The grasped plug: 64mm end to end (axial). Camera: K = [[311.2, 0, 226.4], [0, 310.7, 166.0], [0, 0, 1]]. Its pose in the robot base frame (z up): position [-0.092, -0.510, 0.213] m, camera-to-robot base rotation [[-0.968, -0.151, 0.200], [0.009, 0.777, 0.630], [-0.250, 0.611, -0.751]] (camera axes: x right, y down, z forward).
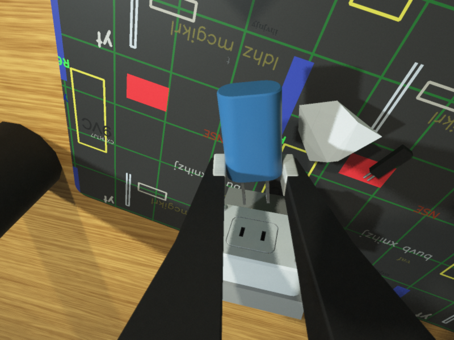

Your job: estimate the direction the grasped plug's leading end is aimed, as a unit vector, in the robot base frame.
[-0.11, 0.99, 0.06]
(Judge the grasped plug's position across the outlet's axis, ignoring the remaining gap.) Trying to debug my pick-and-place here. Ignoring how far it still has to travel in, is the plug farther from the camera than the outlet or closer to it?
Farther
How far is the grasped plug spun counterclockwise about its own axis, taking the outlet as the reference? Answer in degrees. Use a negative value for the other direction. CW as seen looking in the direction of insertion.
14.0
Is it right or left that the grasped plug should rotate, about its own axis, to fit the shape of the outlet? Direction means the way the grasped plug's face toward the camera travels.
left
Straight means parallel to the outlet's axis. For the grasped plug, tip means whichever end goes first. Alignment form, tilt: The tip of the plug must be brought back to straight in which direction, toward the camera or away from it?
The tip must be brought back 4.0° away from the camera.
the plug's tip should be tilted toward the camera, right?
no
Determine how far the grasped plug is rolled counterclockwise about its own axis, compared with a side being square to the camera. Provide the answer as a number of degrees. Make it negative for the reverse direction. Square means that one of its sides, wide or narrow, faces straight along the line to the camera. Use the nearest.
1.3
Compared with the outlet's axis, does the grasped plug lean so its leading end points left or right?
right
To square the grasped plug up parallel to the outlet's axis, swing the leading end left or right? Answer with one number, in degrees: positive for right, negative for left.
-5.8
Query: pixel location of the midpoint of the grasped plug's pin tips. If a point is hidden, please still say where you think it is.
[256, 200]
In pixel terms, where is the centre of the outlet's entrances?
[252, 233]
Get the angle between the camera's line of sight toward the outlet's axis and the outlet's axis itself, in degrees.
38.9°
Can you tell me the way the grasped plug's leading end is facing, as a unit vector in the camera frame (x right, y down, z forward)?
[0.10, 0.82, 0.56]
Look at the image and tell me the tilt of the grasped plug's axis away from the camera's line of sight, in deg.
49.1°
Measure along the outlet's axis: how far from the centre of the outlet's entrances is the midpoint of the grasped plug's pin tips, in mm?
26 mm
